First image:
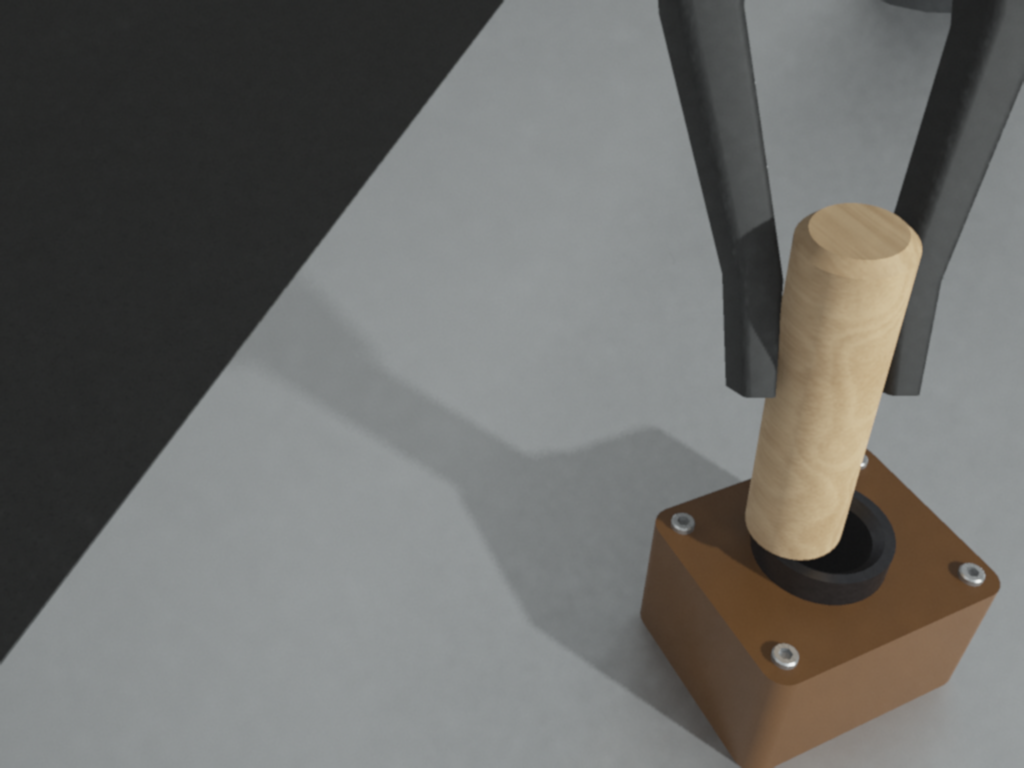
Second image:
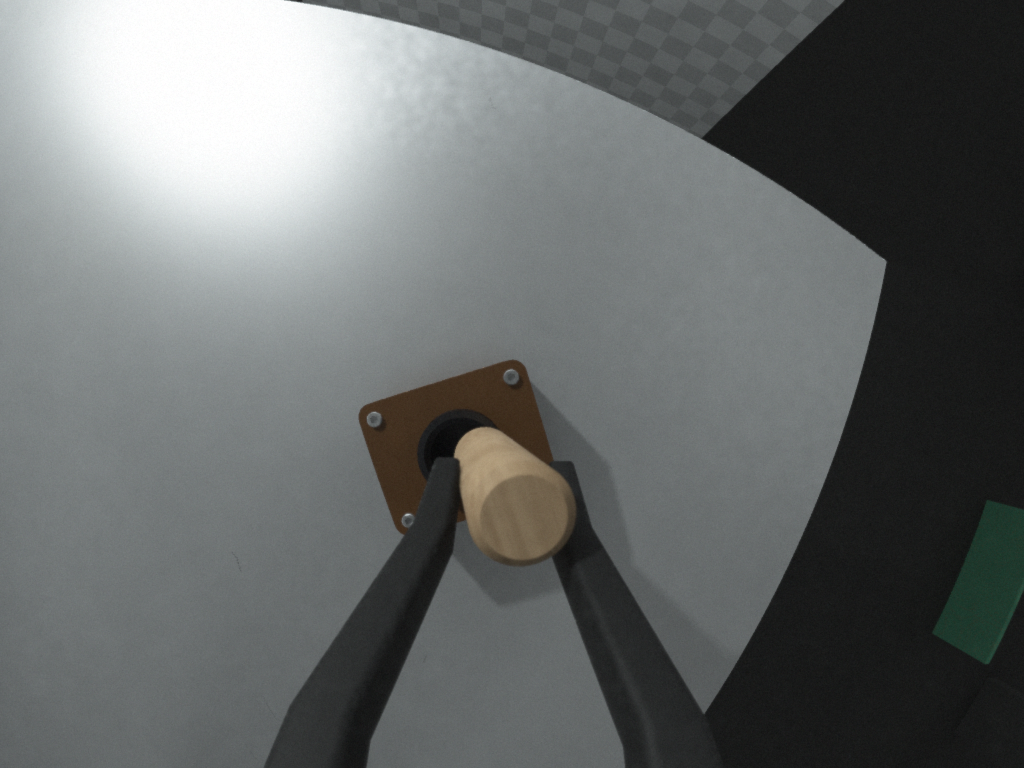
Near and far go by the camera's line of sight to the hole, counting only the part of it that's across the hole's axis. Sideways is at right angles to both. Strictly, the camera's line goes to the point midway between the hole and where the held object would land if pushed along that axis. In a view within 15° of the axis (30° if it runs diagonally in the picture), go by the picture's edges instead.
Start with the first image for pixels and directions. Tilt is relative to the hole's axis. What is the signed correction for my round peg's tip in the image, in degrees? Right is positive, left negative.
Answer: -2.5°

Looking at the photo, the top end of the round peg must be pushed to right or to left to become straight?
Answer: right

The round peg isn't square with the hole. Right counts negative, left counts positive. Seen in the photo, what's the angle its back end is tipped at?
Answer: 2.5°

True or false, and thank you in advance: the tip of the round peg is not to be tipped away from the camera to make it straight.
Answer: True

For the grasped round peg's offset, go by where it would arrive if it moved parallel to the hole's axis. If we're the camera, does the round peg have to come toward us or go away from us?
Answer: away from us

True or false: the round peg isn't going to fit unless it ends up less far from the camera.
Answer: False

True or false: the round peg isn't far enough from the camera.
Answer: True

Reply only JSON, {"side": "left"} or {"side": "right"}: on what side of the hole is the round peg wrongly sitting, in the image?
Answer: {"side": "left"}
